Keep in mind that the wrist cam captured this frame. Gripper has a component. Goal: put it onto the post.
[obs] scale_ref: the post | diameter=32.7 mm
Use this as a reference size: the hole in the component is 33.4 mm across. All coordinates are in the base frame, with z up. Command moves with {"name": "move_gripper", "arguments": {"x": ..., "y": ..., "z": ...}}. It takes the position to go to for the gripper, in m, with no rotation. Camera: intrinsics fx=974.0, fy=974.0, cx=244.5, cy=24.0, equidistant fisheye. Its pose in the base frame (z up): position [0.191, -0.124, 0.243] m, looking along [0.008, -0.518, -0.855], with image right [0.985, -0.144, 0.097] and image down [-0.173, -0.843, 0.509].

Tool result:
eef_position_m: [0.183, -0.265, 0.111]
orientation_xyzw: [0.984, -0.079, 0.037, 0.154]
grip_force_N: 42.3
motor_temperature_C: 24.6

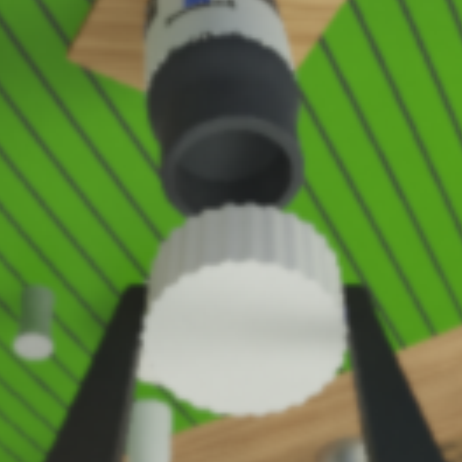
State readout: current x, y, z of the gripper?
[0.183, -0.265, 0.111]
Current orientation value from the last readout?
[0.984, -0.079, 0.037, 0.154]
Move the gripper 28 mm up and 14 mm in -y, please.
{"name": "move_gripper", "arguments": {"x": 0.183, "y": -0.279, "z": 0.139}}
